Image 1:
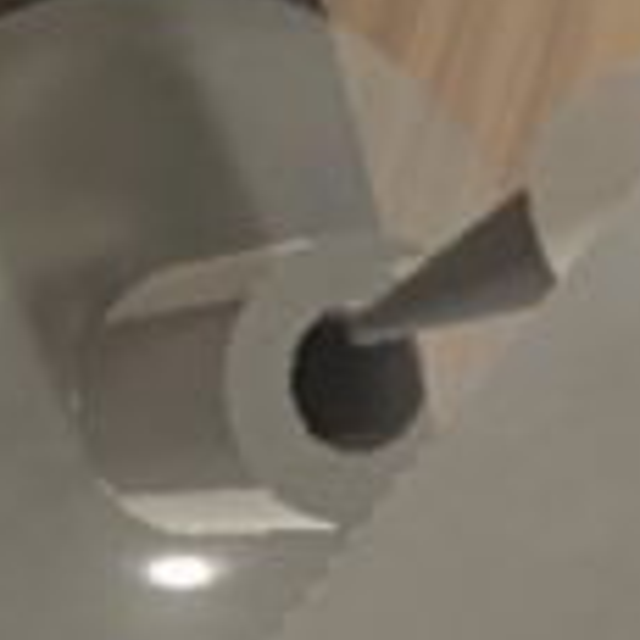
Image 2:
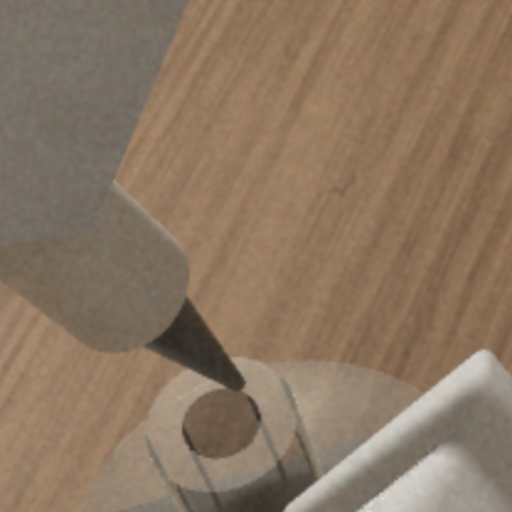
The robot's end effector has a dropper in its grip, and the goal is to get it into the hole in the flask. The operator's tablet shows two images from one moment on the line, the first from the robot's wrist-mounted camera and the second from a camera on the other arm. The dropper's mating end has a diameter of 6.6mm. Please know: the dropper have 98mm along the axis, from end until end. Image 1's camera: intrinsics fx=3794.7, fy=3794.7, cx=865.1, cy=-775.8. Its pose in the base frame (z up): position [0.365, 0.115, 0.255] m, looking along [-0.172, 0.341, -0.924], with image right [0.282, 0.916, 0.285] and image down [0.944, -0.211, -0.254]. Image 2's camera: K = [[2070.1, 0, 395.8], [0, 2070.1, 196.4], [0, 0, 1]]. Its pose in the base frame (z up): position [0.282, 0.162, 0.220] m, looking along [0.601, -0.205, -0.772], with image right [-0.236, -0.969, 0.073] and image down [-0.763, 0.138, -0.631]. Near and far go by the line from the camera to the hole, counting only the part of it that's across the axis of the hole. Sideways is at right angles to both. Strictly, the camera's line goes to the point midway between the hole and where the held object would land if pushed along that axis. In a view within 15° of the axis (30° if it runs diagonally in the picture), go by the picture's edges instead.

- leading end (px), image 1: [360, 329]
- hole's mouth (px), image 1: [358, 376]
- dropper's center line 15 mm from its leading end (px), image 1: [547, 243]
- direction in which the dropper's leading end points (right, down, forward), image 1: [-0.62, 0.43, 0.66]
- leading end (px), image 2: [238, 383]
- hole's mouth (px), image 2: [221, 423]
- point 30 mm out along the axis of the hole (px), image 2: [131, 226]
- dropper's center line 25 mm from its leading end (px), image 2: [102, 268]
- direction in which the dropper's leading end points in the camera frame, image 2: [0.33, 0.41, 0.85]
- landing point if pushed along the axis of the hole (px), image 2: [261, 438]
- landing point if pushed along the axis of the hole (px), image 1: [284, 340]
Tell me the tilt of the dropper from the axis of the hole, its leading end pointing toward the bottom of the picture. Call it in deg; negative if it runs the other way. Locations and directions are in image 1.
9
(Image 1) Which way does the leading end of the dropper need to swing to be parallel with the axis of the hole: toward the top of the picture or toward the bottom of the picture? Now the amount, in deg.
up, 9°
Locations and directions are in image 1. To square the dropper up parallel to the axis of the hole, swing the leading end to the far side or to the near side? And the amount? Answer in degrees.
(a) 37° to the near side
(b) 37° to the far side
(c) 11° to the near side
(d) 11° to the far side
d
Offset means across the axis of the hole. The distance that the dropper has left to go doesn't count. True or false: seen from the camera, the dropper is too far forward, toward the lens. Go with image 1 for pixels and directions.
True
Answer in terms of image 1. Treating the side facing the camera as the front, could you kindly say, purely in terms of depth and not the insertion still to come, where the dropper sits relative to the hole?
In front of it
